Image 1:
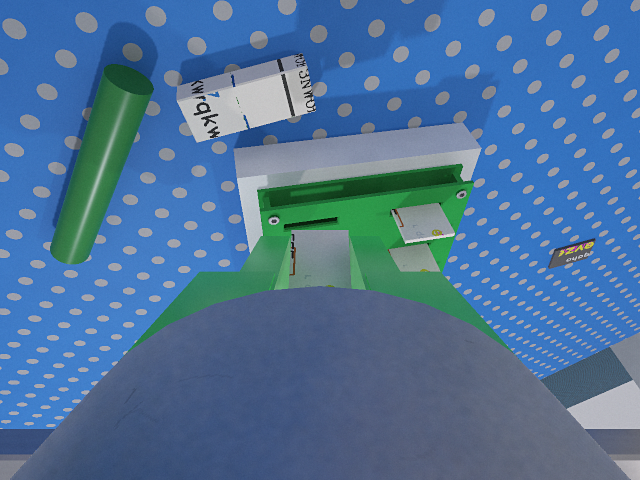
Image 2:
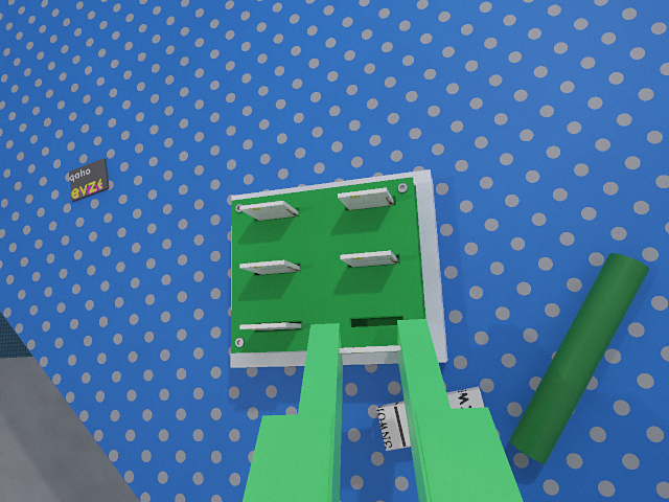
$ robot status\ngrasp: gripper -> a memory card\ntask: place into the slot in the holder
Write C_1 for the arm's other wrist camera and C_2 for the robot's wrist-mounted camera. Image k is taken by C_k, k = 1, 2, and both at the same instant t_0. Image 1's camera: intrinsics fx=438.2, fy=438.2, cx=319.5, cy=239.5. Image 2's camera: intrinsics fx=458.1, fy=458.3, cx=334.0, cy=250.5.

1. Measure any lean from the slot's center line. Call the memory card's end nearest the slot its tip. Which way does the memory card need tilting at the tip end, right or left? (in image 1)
Left
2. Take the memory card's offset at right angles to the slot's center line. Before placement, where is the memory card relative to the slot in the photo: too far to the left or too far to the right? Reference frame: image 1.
It's too far to the right.
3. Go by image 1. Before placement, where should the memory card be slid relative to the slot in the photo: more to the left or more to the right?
It should be slid more to the left.
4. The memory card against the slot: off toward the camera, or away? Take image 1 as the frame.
toward the camera
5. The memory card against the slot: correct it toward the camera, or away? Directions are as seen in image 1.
away
